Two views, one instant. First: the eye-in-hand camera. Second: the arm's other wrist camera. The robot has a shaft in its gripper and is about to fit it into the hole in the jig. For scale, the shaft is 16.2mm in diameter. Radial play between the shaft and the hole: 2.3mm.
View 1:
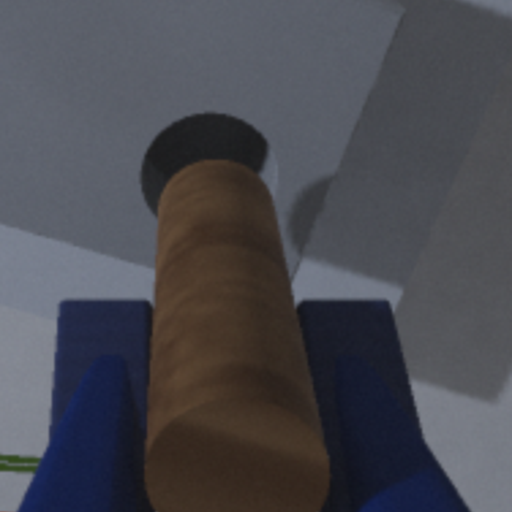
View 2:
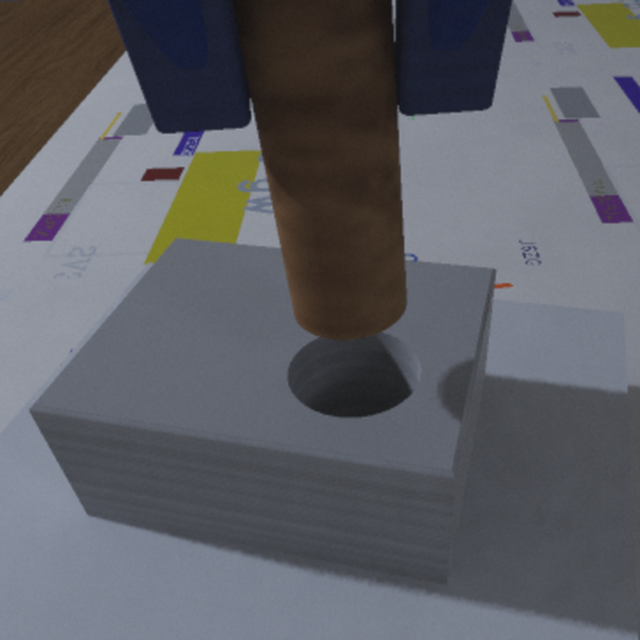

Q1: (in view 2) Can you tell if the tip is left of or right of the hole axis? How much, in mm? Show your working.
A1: Tip at [350, 304], hole at [354, 370]
Gap along the axis ≈ 12.6 mm
Pushed straight in, it lands at [354, 371]
Its miss has a component of 0.8 px right
Scale that way ≈ 6.43 px/mm
Offset = 0.8 / 6.43 = 0.1 mm
=> Right, 0.1 mm
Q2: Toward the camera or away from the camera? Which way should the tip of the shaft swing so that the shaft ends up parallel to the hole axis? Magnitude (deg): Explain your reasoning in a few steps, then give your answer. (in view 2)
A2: Tip at [350, 304]
30 mm back along its center line: [322, 80]
If it were straight, that would be at [333, 79]
The difference has a component of 0.1 px toward the camera
At about 3.12 px/mm, that's 0.1 / 3.12 = 0.0 mm
Its back end leans asin(0.0 / 30) = 0° that way
=> 0°
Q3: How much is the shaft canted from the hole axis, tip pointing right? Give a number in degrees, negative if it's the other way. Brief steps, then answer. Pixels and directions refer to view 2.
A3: Tip at [350, 304]
30 mm back along its center line: [322, 80]
If it were straight, that would be at [333, 79]
The difference has a component of 11.5 px left
At about 9.08 px/mm, that's 11.5 / 9.08 = 1.3 mm
Its back end leans asin(1.3 / 30) = 2° that way, so its tip points right
=> 2
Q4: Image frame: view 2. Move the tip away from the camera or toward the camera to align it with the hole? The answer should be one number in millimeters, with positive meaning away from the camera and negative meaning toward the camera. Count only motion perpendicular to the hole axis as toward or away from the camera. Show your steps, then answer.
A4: View 2: tip at [350, 304], hole at [354, 370]
View 1: tip at [216, 213], hole at [209, 177]
Let g be the gap along the axis, d the offset away from view 2's camera, and s the offset to the right in view 2
s ≈ 0.1 mm
In view 2 it looks 9.4 mm out along the axis: 0.76 g + 0.66 d = 9.4
In view 1 it looks 5.1 mm out along the axis: 0.39 g - 0.9 d + 0.18 s = 5.1
Solving: g = 12.5 mm, d = -0.2 mm
=> 0.2
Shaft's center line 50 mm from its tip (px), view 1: [233, 436]
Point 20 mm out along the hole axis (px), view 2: [345, 258]
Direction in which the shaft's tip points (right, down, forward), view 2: [0.09, 0.71, 0.70]
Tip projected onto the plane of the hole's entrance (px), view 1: [209, 178]
